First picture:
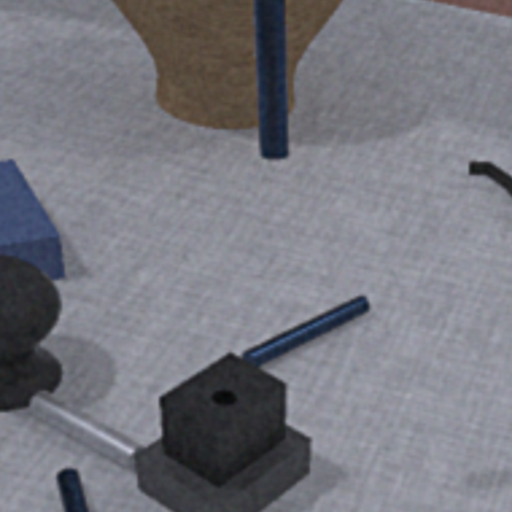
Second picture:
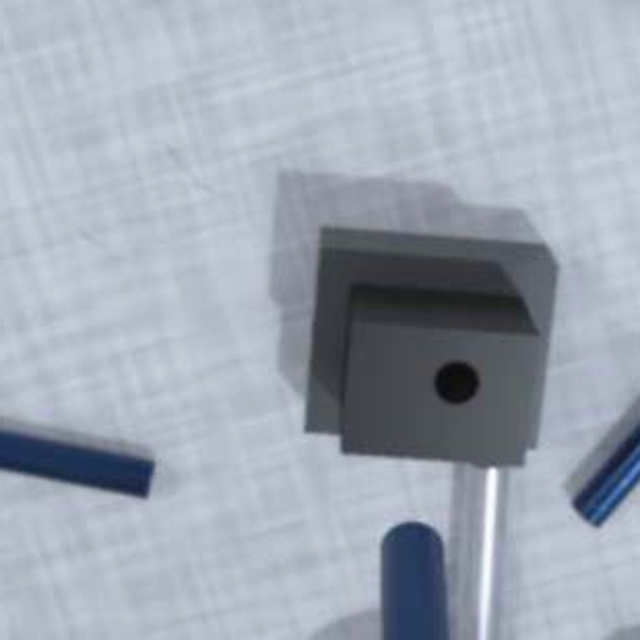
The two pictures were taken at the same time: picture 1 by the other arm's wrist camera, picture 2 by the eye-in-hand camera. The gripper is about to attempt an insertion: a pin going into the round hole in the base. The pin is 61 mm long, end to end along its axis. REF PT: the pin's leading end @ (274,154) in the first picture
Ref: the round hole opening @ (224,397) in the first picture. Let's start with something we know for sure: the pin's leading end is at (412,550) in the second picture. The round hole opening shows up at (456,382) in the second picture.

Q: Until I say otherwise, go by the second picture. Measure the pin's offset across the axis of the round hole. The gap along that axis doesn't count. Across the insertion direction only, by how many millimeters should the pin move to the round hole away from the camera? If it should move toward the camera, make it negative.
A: +10.2 mm

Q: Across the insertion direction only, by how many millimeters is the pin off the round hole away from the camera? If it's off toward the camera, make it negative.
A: -10.2 mm

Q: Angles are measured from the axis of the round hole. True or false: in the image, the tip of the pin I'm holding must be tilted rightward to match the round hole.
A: False
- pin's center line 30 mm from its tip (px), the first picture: (270,30)
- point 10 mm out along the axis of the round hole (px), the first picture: (224,371)
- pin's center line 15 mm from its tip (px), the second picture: (415,627)
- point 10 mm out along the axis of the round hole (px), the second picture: (461,404)
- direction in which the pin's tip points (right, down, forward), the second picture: [0.00, -0.28, 0.96]
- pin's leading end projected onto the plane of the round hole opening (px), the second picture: (387,337)
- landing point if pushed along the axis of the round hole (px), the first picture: (269,389)

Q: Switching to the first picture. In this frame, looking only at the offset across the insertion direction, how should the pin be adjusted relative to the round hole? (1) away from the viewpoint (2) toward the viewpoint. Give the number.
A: 2

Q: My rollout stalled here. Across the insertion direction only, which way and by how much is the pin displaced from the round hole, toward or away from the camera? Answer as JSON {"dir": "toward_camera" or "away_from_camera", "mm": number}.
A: {"dir": "away_from_camera", "mm": 4.8}
